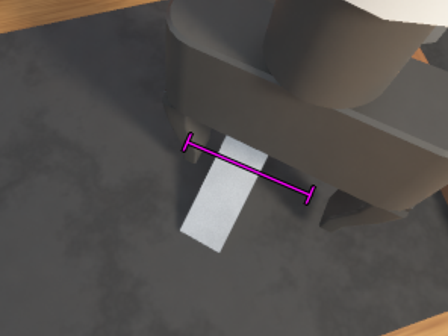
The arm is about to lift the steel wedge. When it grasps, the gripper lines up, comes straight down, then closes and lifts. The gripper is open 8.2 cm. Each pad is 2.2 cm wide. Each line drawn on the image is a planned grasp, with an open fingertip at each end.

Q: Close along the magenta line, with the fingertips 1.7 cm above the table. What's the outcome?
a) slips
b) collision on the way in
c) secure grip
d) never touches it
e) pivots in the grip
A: c
